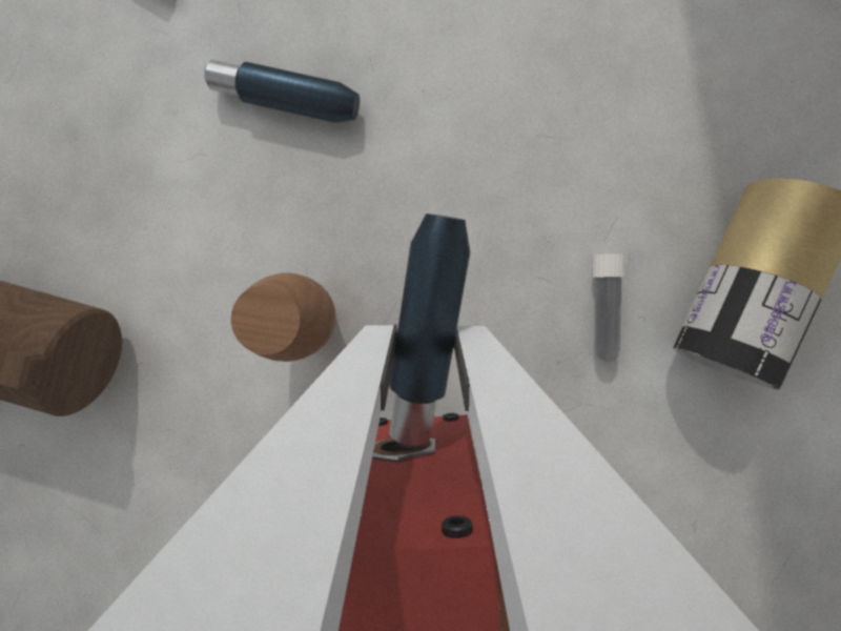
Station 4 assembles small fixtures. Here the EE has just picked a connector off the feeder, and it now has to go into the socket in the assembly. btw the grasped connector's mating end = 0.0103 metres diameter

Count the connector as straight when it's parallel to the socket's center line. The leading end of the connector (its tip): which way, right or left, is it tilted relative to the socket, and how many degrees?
Left, 12°
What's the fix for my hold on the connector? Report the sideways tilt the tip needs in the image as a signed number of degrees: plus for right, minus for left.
12°
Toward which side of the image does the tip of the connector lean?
Left
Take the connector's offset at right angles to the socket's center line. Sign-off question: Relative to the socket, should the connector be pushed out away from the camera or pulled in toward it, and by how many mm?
Out away from the camera, 4.4 mm
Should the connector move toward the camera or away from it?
away
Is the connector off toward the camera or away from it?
toward
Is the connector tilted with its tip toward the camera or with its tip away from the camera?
It's tilted 13° with its tip away from the camera.
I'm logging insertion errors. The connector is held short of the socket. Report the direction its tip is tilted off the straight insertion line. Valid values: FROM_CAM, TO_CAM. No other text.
FROM_CAM
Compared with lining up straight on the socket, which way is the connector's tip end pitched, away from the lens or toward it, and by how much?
Away from the lens, 13°
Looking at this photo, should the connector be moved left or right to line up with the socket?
It should be moved left.
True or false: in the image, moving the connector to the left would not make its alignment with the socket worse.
True
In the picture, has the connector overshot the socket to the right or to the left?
It has overshot to the right.
